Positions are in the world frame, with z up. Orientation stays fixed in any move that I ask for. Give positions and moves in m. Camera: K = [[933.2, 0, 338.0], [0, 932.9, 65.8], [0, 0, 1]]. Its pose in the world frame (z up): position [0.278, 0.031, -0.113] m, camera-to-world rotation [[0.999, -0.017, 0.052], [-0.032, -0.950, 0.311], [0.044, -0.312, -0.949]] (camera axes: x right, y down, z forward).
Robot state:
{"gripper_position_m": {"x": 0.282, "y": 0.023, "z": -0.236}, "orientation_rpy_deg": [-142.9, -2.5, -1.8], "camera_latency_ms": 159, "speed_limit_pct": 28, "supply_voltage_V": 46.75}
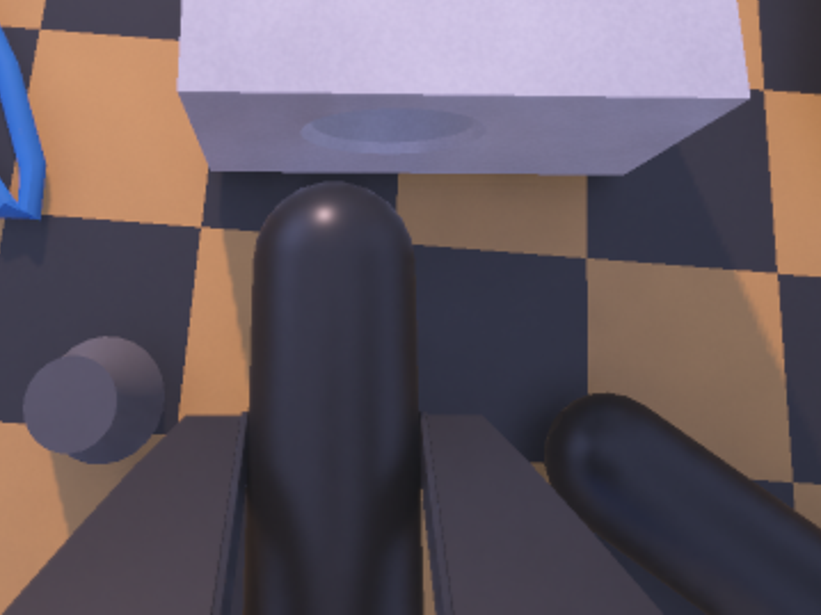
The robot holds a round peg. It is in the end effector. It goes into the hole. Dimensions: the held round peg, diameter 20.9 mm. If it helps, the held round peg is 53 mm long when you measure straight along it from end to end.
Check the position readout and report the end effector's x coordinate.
0.282 m
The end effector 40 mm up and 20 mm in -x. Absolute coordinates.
{"x": 0.262, "y": 0.023, "z": -0.196}
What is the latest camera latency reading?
159 ms
